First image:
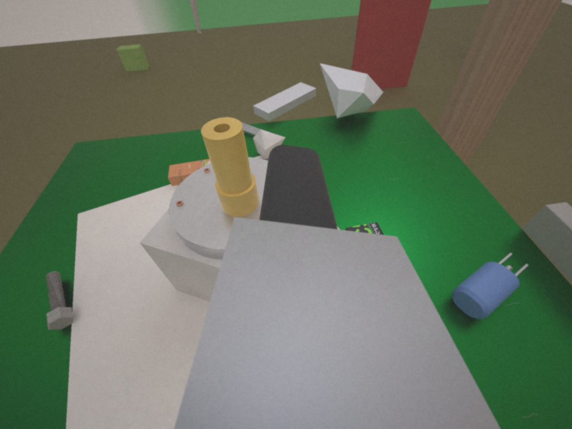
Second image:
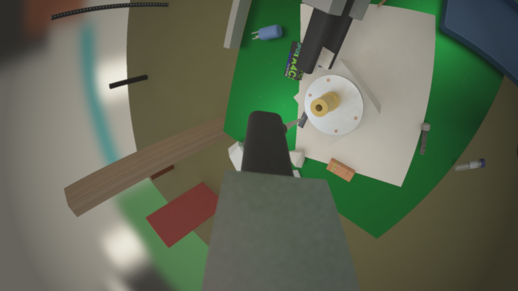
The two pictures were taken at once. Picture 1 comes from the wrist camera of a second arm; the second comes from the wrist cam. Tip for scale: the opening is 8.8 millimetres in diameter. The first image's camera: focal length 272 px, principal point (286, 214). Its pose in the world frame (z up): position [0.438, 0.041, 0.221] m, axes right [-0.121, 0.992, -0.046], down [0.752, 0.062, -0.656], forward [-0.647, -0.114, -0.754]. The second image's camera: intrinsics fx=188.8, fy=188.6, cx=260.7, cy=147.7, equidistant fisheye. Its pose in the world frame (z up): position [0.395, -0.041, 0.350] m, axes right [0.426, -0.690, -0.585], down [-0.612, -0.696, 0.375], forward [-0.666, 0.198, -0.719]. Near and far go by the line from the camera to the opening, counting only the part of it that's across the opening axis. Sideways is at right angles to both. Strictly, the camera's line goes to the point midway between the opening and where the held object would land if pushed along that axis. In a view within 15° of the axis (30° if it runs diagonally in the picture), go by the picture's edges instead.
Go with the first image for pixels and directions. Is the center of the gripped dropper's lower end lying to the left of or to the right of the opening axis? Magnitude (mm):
1 mm right
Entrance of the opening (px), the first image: (221, 128)
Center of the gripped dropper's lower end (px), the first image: (199, 32)
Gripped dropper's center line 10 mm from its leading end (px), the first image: (193, 3)
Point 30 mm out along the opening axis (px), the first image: (207, 68)
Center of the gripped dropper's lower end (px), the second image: (303, 117)
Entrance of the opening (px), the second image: (318, 107)
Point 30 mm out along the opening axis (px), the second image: (309, 113)
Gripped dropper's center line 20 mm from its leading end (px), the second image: (293, 123)
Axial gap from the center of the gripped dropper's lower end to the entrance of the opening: 44 mm
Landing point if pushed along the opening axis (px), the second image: (318, 108)
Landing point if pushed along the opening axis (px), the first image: (222, 126)
